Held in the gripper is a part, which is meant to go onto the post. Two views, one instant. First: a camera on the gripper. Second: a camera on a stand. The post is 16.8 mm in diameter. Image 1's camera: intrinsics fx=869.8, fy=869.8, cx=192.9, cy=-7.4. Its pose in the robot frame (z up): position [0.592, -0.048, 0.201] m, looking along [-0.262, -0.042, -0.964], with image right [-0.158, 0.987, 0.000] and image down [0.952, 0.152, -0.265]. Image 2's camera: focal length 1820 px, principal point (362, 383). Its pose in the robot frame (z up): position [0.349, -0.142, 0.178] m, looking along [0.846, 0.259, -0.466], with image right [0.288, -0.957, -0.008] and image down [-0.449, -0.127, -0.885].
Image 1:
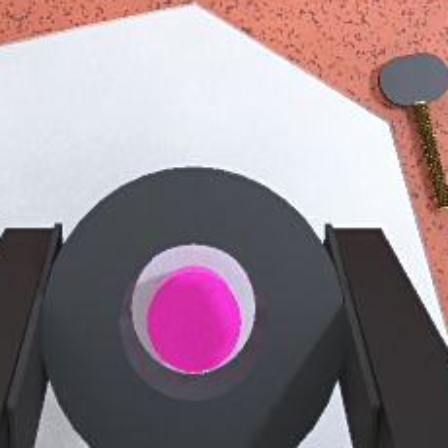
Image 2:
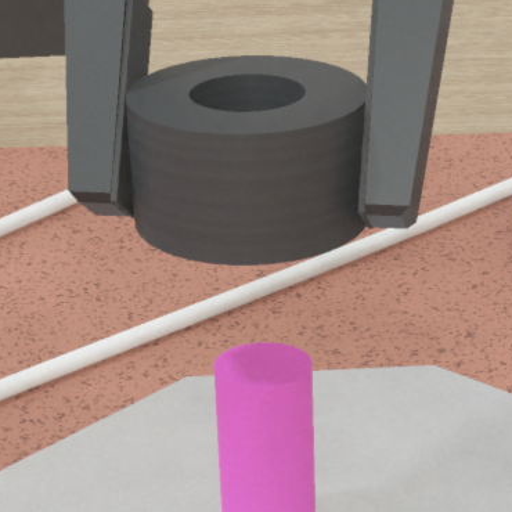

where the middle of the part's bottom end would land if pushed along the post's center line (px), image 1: (193, 293)
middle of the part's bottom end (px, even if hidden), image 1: (193, 306)
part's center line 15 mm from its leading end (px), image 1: (193, 316)

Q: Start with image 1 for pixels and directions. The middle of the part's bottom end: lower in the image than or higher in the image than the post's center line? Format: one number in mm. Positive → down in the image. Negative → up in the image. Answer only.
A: -5

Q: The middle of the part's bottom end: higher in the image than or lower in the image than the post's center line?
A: higher
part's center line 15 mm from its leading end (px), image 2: (248, 129)
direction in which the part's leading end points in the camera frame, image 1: [0.00, 0.27, 0.96]

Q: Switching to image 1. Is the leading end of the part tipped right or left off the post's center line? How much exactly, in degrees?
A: 0°
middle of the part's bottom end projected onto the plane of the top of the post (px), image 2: (258, 377)
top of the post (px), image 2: (262, 364)
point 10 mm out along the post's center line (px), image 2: (260, 311)
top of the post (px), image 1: (194, 321)
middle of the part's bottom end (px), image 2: (252, 218)

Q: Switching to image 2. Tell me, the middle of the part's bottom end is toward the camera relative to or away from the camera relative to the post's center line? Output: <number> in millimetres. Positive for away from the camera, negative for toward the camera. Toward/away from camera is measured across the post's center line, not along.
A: -5

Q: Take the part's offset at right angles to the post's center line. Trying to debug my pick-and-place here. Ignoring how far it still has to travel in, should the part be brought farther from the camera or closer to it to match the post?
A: Farther
